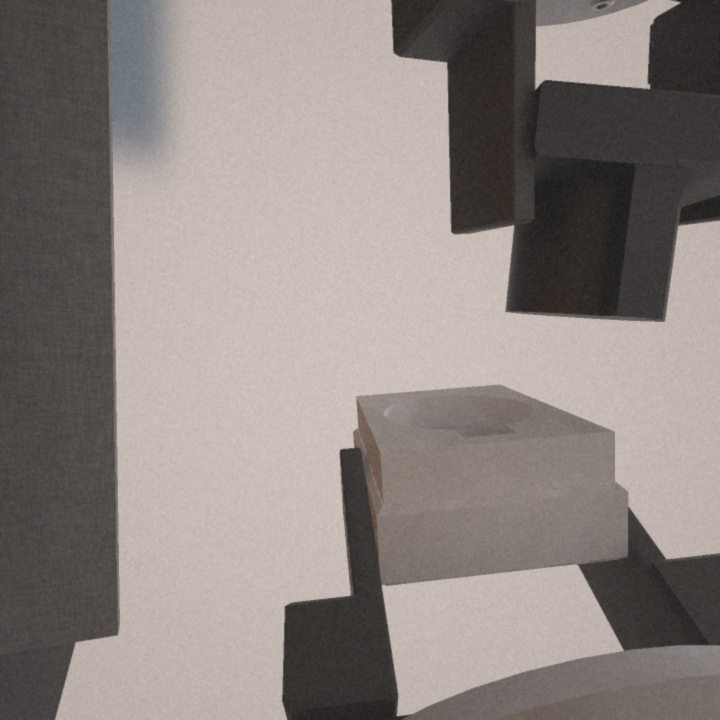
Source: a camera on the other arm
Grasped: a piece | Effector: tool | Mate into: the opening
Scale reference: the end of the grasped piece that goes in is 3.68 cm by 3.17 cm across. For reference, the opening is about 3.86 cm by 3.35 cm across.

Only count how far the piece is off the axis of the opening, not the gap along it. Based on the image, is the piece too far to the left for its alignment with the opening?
No
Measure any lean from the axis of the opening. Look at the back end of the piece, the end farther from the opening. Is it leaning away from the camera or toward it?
Away
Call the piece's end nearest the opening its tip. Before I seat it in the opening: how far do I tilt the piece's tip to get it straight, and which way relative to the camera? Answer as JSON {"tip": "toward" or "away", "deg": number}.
{"tip": "away", "deg": 3.1}
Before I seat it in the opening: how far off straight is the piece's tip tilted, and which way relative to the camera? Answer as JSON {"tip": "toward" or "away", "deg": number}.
{"tip": "toward", "deg": 3.1}
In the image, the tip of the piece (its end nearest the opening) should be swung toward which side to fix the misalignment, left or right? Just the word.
right
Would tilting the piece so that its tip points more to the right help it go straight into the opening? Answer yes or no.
yes
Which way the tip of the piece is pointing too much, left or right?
It points too much to the left.
